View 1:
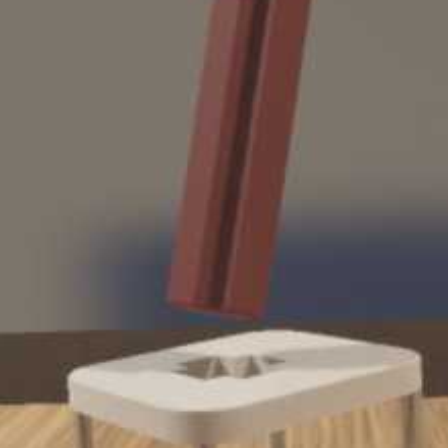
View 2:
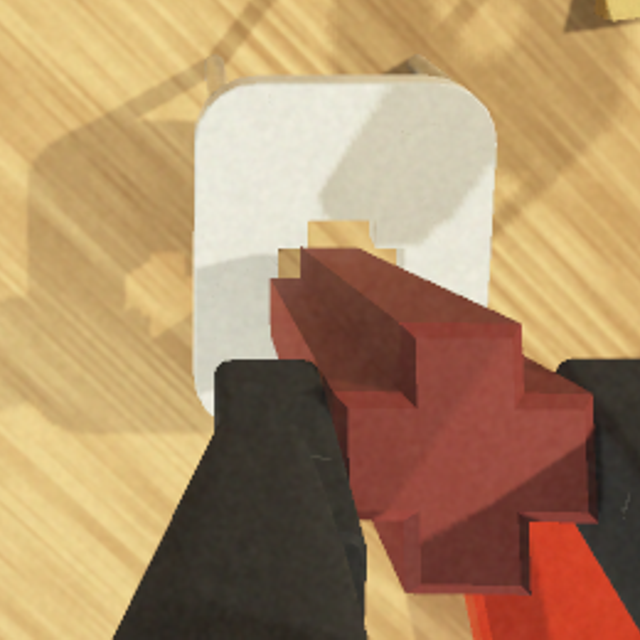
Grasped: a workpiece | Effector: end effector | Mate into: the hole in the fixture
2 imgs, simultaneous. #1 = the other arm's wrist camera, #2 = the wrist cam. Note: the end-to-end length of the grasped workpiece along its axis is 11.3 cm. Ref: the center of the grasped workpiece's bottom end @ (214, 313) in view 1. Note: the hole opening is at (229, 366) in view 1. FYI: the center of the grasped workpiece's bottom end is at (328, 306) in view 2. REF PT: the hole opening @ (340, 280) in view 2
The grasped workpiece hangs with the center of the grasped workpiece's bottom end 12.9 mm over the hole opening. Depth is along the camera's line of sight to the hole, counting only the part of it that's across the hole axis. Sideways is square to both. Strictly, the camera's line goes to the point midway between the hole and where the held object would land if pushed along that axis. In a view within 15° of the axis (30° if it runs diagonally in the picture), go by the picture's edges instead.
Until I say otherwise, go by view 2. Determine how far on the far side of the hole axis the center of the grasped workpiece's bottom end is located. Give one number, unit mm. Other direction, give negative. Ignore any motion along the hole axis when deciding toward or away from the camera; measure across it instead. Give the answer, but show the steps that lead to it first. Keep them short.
View 2: tip at (328, 306), hole at (340, 280)
View 1: tip at (214, 313), hole at (229, 366)
Let g be the gap along the axis, d the offset away from view 2's camera, and s the offset to the right in view 2
s ≈ -4.1 mm
In view 2 it looks 3.7 mm out along the axis: 0.41 g + 0.91 d + 0.02 s = 3.7
In view 1 it looks 13.3 mm out along the axis: 0.98 g - 0.19 d - 0.11 s = 13.3
Solving: g = 12.8 mm, d = -1.6 mm
=> -1.6
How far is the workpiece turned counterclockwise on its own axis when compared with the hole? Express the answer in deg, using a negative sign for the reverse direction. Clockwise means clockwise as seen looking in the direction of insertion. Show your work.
Across its tip, its midline runs from (275, 305) to (381, 306)
Matched to the hole, that would run from (275, 305) to (381, 306)
So it's rolled about 0°
=> 0
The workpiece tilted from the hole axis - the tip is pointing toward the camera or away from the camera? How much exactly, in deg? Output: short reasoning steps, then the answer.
If it were straight, the workpiece would be seen about 25° from end-on
It's seen about 9° from end-on
Its rear end leans 25 - 9 = 16° toward the camera, so its tip points away from the camera
=> away, 16°
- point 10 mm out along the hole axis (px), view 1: (226, 326)
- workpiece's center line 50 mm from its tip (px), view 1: (244, 119)
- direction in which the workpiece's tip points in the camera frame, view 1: [-0.16, 0.98, -0.08]
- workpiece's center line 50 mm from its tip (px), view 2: (365, 346)
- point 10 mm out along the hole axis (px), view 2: (348, 300)
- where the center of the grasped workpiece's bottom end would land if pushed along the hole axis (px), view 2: (319, 280)
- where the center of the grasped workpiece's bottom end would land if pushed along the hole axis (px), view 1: (218, 364)
